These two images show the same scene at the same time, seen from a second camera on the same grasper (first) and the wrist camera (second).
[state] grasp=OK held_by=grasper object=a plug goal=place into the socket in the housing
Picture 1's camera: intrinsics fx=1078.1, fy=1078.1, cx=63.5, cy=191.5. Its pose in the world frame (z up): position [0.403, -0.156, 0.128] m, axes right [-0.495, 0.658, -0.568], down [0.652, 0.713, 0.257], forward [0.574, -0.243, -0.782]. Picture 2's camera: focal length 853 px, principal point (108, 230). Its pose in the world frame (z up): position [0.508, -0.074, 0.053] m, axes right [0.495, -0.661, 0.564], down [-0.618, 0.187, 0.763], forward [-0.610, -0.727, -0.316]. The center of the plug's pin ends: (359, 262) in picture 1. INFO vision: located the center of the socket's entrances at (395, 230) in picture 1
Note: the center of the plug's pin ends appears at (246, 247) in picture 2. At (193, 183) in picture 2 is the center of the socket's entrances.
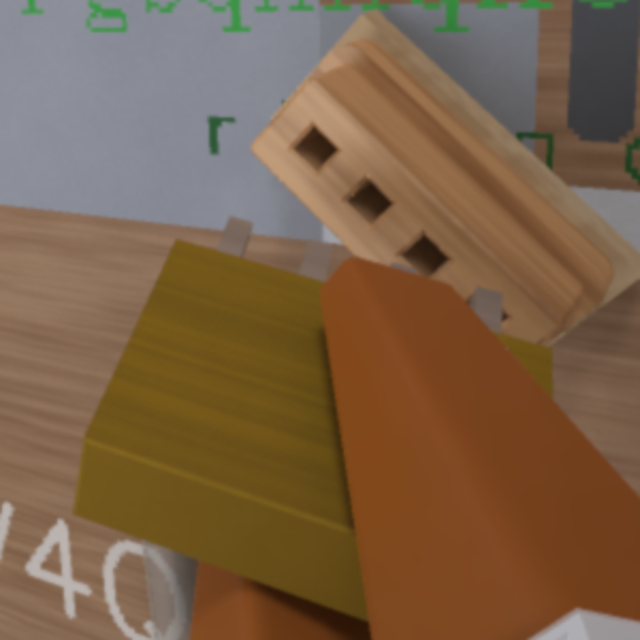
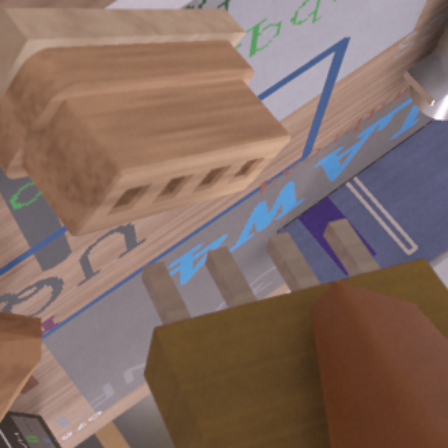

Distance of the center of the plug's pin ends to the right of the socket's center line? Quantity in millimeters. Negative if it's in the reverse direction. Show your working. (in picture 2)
Leading end at (246, 247), socket at (193, 183)
Gap along the axis ≈ 10.3 mm
Pushed straight in, it lands at (194, 182)
Its miss has a component of 1.8 px to the right
Scale that way ≈ 8.29 px/mm
Offset = 1.8 / 8.29 = 0.2 mm
=> 0.2
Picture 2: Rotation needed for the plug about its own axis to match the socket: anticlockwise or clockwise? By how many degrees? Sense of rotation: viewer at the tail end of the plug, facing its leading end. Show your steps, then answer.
Across its leading end, its midline runs from (142, 272) to (342, 224)
Matched to the socket, that would run from (157, 239) to (322, 254)
So it's rolled about 24° anticlockwise
=> clockwise, 24°
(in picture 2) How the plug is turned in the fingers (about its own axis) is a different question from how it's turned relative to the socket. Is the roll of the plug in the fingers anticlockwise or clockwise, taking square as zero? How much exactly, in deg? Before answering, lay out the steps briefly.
Across its leading end, its midline runs from (142, 272) to (342, 224)
Square in the fingers, that would run from (152, 248) to (329, 246)
So it's rolled about 18° anticlockwise
=> anticlockwise, 18°
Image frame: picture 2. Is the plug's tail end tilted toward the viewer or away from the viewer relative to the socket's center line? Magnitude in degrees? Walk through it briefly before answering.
If it were straight, the plug would be seen about 78° from end-on
It's seen about 59° from end-on
Its tail end leans 78 - 59 = 19° toward the viewer, so its leading end points away from the viewer
=> toward, 19°
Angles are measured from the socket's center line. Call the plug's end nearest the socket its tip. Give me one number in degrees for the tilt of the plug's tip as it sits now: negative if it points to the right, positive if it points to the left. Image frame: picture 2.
-7°
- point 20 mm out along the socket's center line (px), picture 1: (323, 294)
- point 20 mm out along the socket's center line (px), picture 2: (297, 314)
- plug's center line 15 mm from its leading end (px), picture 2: (307, 351)
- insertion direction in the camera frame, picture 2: [-0.56, -0.76, 0.32]
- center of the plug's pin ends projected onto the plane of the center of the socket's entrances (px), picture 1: (394, 232)
